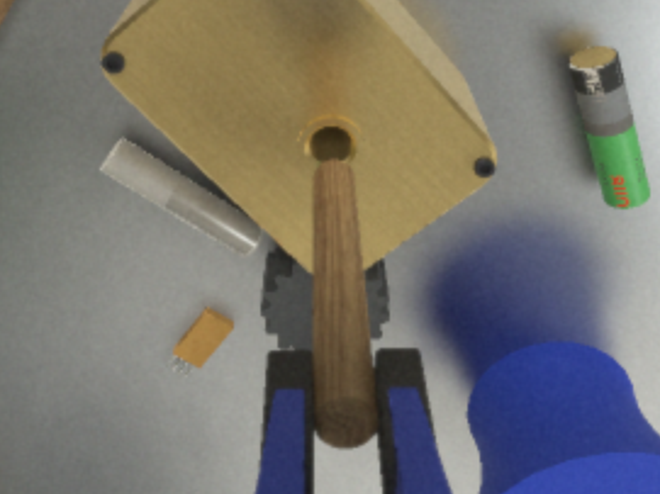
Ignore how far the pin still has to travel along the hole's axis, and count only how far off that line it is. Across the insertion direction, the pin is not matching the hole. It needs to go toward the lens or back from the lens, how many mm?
Toward the lens, 4.8 mm.
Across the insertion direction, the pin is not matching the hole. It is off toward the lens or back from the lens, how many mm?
Back from the lens, 4.8 mm.
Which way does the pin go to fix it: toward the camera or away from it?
Toward the camera, 4.8 mm.
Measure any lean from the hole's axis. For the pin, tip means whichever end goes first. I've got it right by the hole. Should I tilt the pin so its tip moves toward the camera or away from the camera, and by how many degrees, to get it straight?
Tip toward the camera, 2°
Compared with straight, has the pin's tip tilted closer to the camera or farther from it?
Farther from the camera.
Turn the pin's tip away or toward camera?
toward
